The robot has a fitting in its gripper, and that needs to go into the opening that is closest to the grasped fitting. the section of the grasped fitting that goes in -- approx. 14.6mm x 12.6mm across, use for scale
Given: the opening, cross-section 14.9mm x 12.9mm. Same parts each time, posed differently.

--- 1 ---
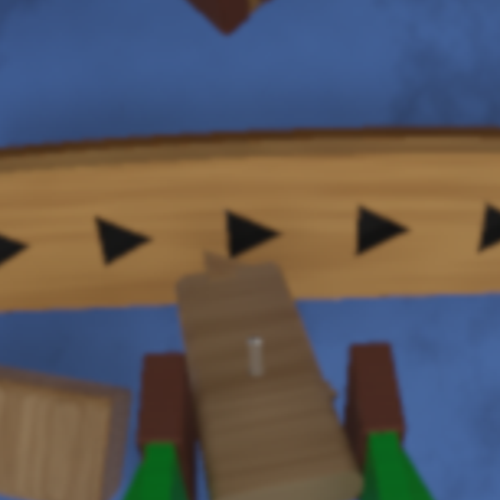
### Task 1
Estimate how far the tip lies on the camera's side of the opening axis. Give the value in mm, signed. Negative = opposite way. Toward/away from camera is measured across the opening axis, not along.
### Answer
+4
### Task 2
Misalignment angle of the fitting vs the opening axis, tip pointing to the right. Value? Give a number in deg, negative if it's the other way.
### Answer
-11
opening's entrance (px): [245, 235]
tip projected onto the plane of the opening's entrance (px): [225, 218]

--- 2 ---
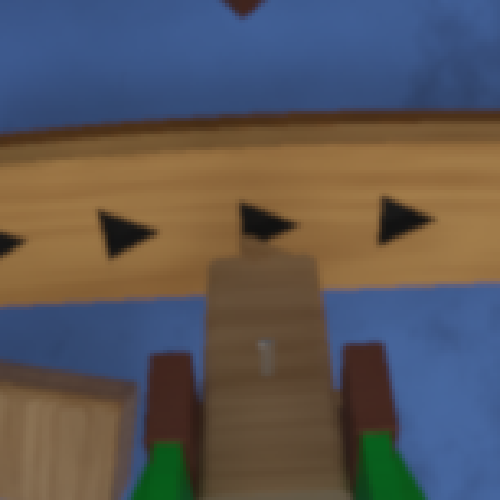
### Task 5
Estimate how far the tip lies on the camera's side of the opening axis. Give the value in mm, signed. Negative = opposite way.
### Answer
0
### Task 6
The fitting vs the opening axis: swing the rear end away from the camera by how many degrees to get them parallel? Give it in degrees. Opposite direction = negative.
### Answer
0
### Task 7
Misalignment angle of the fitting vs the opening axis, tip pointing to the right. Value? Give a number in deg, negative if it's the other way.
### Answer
0
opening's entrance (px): [260, 226]
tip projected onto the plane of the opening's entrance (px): [260, 226]

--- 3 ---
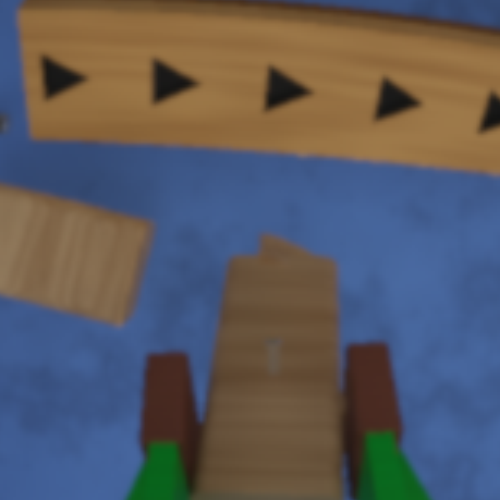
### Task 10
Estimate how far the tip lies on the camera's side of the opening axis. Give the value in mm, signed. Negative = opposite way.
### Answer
-3
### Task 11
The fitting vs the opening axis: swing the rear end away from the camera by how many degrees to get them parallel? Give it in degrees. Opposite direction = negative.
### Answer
0
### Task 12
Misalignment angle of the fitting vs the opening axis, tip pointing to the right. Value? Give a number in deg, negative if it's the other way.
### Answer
+3
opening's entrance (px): [282, 90]
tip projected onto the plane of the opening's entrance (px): [281, 100]
